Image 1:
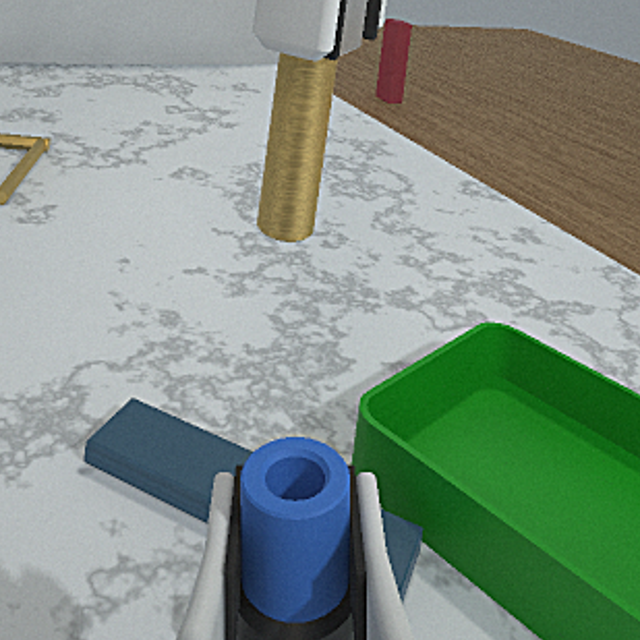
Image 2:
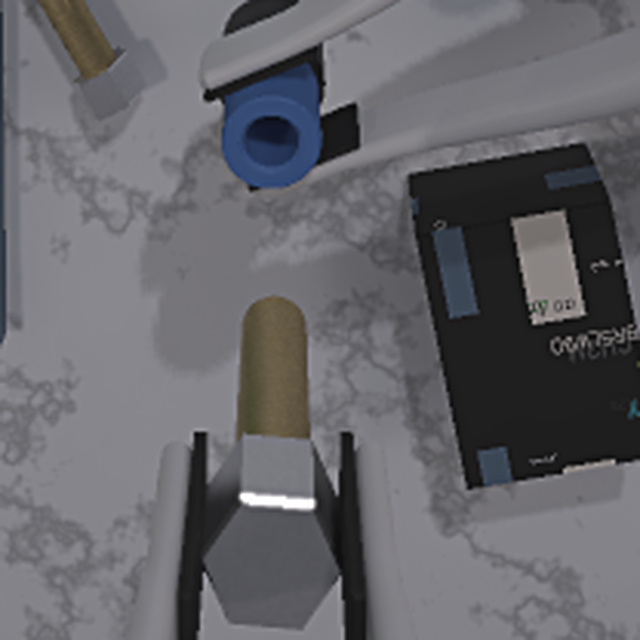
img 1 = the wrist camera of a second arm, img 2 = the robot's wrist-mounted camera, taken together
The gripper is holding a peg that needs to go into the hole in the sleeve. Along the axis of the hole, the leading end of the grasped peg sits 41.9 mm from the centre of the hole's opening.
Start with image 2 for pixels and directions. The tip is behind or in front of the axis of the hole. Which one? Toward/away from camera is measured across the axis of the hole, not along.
behind
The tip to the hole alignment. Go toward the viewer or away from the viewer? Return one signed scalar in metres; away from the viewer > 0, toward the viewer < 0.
-0.0016
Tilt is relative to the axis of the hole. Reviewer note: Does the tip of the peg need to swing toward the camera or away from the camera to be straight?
The tip needs to swing 8° toward the camera.
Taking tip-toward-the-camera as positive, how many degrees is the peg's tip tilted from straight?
-8 degrees
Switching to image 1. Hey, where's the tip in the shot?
(284, 228)
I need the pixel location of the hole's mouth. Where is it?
(295, 473)
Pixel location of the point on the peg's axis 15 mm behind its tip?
(296, 142)
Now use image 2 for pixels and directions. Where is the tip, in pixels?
(274, 327)
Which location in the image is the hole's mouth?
(271, 144)
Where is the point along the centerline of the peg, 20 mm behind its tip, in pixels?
(273, 423)
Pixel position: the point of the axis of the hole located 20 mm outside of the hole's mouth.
(270, 217)
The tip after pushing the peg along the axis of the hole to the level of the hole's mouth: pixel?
(275, 152)
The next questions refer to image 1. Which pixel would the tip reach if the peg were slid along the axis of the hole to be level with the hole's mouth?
(284, 473)
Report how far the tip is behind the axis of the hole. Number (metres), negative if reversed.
0.0000
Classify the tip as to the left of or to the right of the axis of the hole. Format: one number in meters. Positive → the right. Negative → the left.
-0.0017
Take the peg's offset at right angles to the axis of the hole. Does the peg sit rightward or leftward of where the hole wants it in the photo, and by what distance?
Leftward, 1.7 mm
